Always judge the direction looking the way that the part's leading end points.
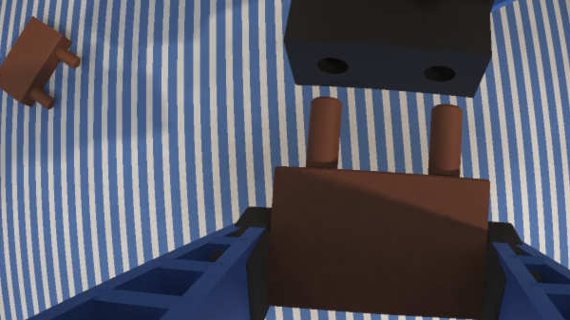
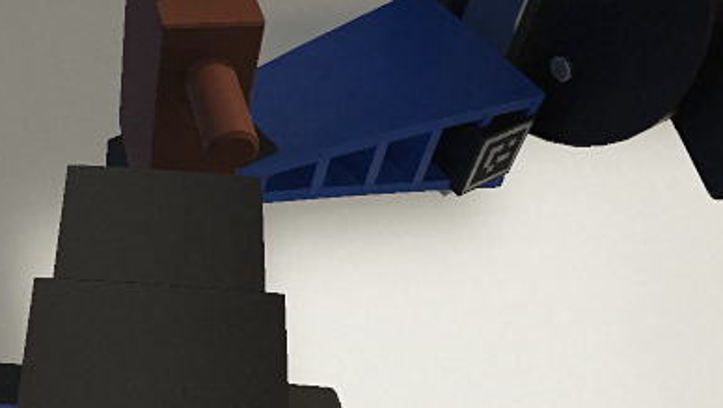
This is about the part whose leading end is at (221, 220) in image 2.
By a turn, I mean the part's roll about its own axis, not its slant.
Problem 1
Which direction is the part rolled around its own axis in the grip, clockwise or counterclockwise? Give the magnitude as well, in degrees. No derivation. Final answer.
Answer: 0 degrees

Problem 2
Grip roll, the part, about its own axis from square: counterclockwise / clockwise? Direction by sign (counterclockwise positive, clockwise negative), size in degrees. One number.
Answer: 0
